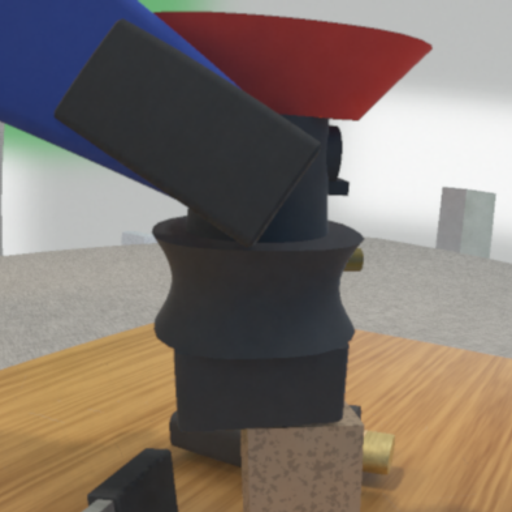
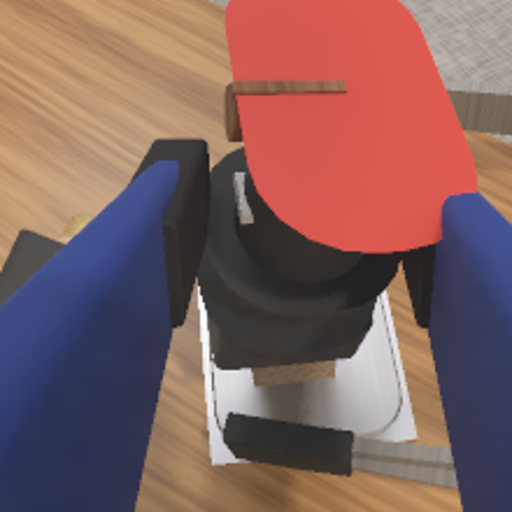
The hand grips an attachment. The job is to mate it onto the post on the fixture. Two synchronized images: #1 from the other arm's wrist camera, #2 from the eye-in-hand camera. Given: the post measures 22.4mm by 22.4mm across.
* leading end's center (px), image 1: [252, 390]
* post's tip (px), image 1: [297, 408]
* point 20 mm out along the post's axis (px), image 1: [300, 312]
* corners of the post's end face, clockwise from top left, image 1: [240, 394], [338, 392], [364, 425], [247, 429]
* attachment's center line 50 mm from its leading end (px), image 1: [262, 140]
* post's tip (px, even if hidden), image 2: [286, 271]
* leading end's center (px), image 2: [275, 301]
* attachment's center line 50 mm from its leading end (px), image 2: [319, 167]
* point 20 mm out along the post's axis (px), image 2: [284, 226]
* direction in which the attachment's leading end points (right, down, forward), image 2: [-0.18, 0.68, 0.71]
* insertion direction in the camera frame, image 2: [0.00, 0.68, 0.73]
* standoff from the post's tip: 3.2 mm
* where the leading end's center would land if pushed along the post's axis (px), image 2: [276, 307]
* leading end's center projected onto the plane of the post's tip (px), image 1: [252, 405]
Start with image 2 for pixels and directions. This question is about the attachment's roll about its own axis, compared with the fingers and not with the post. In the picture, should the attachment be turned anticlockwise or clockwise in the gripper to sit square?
clockwise
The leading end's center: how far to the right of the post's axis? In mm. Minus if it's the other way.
-2.8
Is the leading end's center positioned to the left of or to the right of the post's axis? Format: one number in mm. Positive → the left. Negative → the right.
2.8
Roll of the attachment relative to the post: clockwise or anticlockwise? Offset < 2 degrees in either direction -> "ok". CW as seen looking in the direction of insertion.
anticlockwise
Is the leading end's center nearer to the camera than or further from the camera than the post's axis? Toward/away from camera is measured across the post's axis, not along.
nearer
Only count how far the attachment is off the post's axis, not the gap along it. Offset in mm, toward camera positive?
9.3 mm
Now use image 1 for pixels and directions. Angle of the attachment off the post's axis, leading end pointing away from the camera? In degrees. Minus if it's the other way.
10.4
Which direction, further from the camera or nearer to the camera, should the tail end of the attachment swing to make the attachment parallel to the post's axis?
further
